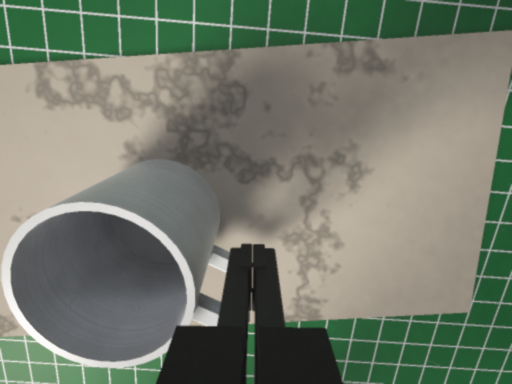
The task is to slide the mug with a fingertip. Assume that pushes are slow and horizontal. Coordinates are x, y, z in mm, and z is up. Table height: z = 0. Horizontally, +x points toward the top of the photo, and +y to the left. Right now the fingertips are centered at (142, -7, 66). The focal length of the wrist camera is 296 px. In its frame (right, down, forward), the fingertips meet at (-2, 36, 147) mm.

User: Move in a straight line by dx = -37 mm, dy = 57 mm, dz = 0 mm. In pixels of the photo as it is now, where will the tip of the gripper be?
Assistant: (144, 326)

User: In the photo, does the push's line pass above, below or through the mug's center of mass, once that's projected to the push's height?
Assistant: Below it

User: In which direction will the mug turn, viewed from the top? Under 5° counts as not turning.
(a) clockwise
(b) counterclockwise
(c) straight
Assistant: a
